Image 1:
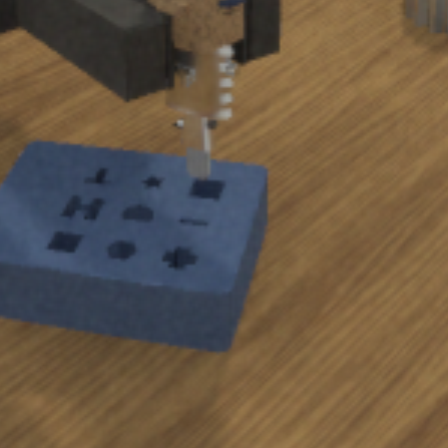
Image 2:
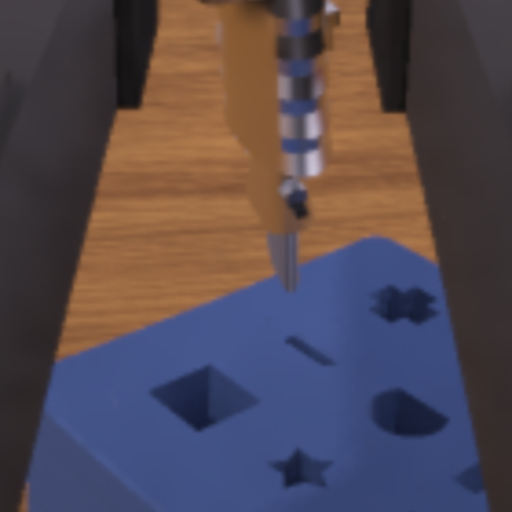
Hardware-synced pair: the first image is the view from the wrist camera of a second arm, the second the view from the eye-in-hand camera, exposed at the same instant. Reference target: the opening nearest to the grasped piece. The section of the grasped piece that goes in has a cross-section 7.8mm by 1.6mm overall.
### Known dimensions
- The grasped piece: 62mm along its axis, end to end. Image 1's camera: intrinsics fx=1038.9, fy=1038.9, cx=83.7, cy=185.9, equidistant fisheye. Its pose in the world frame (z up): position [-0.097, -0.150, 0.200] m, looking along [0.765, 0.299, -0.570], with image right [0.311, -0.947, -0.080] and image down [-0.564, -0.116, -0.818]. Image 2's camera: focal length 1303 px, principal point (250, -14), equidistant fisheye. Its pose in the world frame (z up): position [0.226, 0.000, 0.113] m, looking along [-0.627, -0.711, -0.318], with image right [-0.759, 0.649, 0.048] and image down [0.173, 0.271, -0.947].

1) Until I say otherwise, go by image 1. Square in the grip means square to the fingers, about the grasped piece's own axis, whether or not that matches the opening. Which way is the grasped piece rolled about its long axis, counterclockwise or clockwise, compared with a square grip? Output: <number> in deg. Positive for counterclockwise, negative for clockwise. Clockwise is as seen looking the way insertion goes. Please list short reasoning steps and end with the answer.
Across its tip, its midline runs from (189, 174) to (206, 179)
Square in the fingers, that would run from (192, 173) to (204, 180)
So it's rolled about 18° counterclockwise
=> 18
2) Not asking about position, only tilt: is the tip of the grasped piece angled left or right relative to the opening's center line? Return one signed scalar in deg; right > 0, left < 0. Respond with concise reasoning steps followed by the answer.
Tip at (198, 176)
30 mm back along its center line: (197, 76)
If it were straight, that would be at (195, 83)
The difference has a component of 2.1 px right
At about 3.74 px/mm, that's 2.1 / 3.74 = 0.6 mm
Its back end leans asin(0.6 / 30) = 1° that way, so its tip points left
=> -1
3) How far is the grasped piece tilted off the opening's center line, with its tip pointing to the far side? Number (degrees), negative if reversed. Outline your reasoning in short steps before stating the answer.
If it were straight, the grasped piece would be seen about 55° from end-on
It's seen about 64° from end-on
Its back end leans 64 - 55 = 9° to the far side, so its tip points to the near side
=> -9
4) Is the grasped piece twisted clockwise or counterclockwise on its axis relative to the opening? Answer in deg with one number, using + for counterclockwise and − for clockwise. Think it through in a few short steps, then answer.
Across its tip, its midline runs from (189, 174) to (206, 179)
Matched to the opening, that would run from (188, 175) to (208, 177)
So it's rolled about 23° clockwise
=> -23
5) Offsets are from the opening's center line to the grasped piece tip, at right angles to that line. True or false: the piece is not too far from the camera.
False
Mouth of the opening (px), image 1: (194, 221)
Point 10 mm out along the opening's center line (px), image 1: (193, 193)
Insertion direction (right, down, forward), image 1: [0.08, 0.82, 0.57]
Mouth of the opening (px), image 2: (310, 348)
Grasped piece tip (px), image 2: (284, 277)
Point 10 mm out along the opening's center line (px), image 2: (316, 279)
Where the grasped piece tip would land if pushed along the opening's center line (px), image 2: (278, 362)
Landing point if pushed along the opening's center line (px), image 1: (198, 211)
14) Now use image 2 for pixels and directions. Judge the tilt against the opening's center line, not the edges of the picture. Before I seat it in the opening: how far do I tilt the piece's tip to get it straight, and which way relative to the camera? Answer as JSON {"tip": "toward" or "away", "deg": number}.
{"tip": "toward", "deg": 7}
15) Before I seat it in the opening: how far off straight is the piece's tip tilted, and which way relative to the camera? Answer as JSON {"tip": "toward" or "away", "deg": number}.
{"tip": "away", "deg": 7}
